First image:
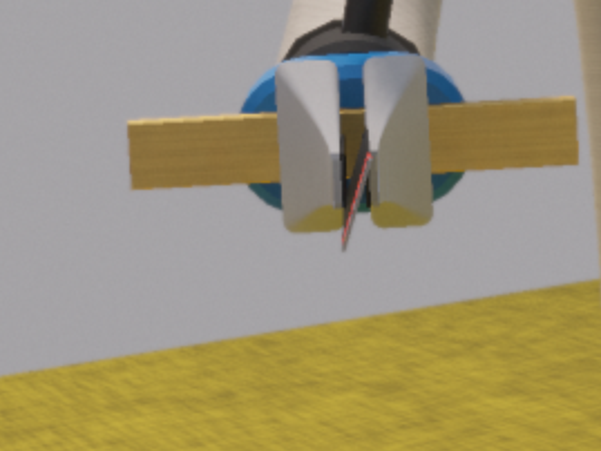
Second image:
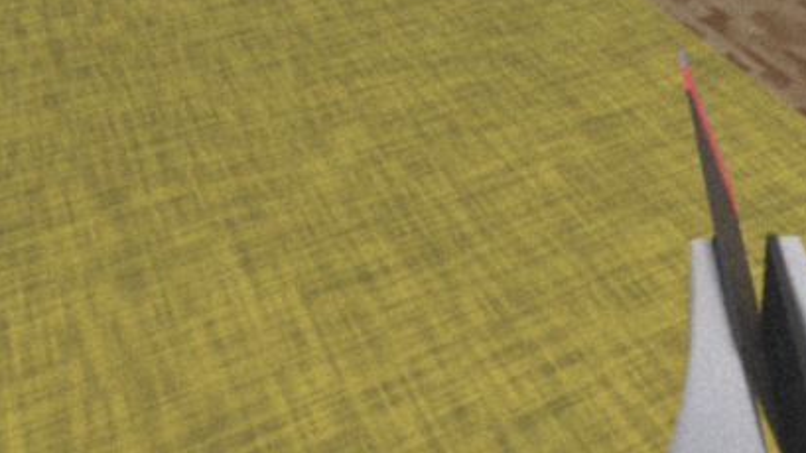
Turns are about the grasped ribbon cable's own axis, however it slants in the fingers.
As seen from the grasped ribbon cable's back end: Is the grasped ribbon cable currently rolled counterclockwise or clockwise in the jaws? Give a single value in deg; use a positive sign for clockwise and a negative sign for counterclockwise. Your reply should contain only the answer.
-19.2
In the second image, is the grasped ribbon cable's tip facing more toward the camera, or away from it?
Away
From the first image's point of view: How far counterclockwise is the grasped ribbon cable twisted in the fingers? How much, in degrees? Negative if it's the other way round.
-19.2
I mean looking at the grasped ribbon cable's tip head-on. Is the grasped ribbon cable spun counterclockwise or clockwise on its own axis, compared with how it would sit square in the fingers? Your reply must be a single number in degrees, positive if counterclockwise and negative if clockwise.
-19.2
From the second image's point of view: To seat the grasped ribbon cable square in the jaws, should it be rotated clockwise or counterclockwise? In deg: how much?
19.2° clockwise
